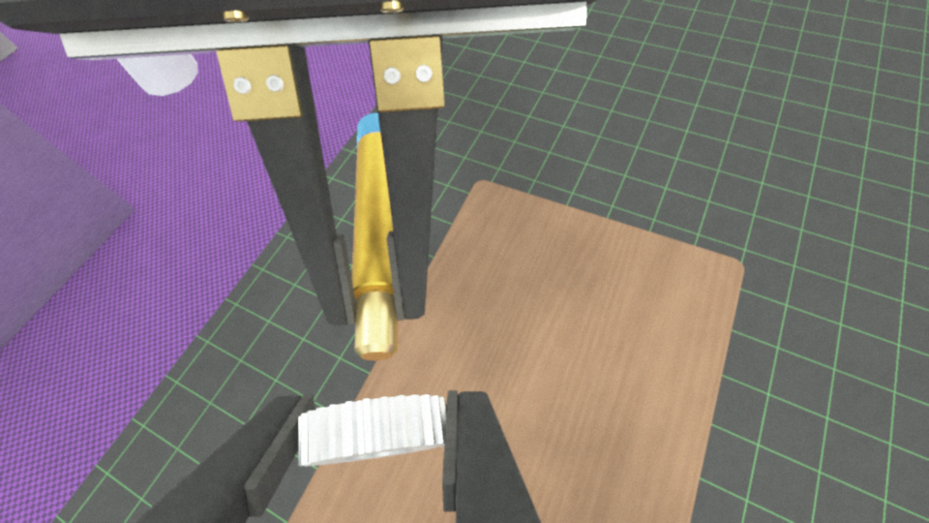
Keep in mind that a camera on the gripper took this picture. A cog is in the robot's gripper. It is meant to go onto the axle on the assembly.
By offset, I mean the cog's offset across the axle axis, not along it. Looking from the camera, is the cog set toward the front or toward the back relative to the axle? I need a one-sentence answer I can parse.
It is set toward the front.

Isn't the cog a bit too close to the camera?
Yes

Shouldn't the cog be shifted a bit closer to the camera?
No

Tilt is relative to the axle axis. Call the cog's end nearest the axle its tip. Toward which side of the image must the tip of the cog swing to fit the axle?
Right

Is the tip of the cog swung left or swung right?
It's swung left.

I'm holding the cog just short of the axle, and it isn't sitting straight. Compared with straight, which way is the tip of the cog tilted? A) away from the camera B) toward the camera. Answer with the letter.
B

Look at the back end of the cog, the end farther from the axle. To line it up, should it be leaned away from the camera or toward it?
Toward it
